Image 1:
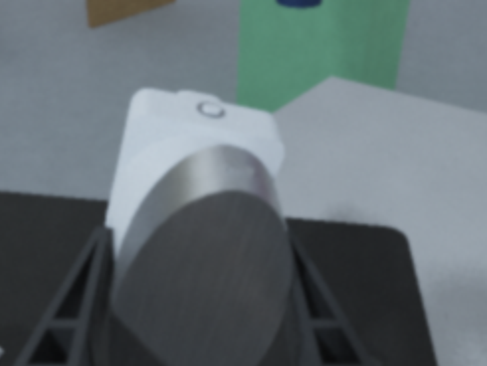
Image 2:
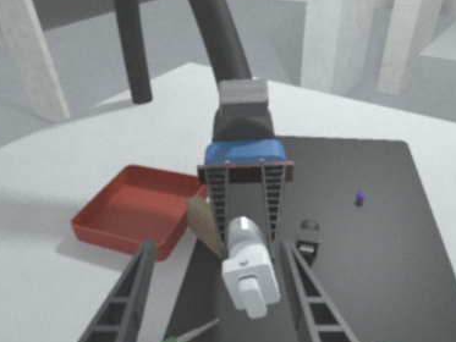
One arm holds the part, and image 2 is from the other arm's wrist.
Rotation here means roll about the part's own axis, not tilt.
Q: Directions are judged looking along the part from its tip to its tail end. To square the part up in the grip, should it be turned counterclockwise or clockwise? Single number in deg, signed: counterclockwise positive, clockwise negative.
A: -14

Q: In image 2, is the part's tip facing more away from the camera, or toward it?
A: Toward

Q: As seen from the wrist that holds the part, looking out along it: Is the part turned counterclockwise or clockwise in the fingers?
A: Clockwise

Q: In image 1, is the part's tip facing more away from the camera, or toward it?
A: Away

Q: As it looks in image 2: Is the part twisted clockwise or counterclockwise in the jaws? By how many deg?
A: 14° counterclockwise

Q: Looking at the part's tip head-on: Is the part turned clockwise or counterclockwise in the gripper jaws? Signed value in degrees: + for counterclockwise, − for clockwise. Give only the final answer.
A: +14
